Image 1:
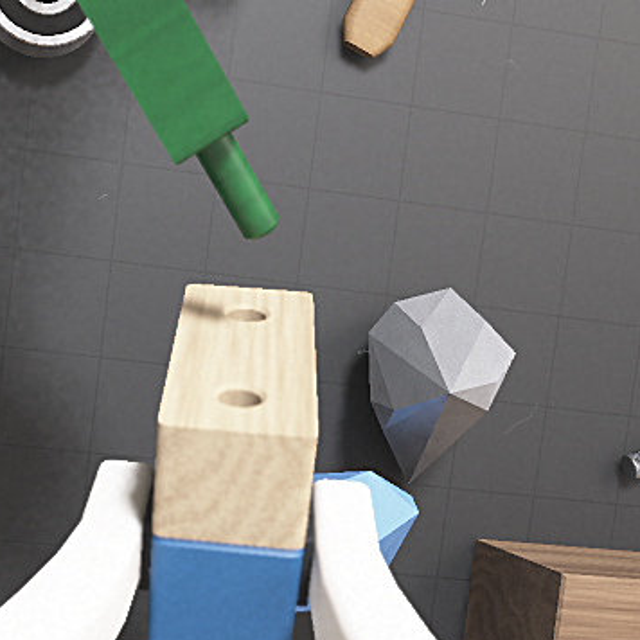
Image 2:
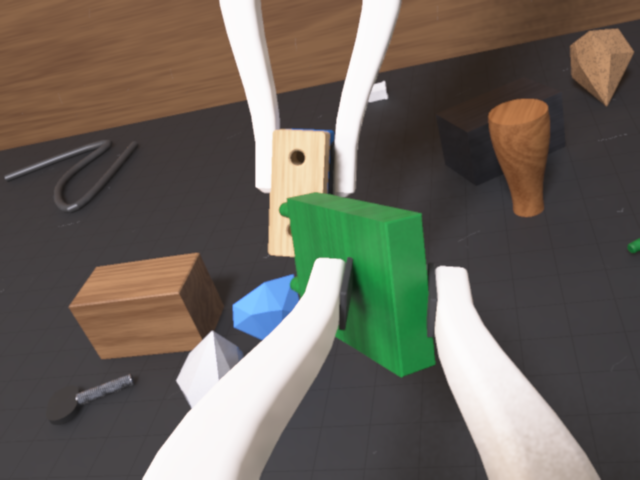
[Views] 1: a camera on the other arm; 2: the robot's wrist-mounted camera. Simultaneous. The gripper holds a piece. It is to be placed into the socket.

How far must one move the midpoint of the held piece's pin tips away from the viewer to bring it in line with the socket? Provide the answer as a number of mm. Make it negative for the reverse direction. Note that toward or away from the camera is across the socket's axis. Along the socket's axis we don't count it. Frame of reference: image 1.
-14.7

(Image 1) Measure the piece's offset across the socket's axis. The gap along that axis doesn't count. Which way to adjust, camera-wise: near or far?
Near.

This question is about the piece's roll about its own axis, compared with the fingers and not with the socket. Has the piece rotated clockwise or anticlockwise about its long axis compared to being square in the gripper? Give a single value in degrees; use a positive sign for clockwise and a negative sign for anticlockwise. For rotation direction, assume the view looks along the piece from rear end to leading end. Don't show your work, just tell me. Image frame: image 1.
-11

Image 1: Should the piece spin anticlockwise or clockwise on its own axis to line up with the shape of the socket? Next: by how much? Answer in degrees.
Clockwise, 11 degrees
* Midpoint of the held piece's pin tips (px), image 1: [250, 206]
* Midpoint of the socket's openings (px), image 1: [244, 350]
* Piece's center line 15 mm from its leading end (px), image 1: [191, 104]
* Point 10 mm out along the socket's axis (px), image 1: [250, 274]
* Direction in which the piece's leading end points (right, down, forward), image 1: [0.53, 0.76, 0.38]
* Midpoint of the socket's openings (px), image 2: [296, 194]
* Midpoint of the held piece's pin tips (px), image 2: [290, 247]
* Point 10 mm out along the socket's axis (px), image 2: [291, 198]
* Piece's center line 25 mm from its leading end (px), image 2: [326, 262]
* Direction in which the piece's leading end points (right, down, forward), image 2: [-0.44, -0.16, 0.88]
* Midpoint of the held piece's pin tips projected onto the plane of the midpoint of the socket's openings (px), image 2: [297, 239]
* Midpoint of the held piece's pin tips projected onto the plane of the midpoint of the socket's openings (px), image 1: [241, 304]

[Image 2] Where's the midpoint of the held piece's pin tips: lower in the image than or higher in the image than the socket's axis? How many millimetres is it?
Lower, 14.7 mm

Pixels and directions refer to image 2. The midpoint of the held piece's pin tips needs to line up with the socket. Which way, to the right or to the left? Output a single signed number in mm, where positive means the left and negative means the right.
0.2
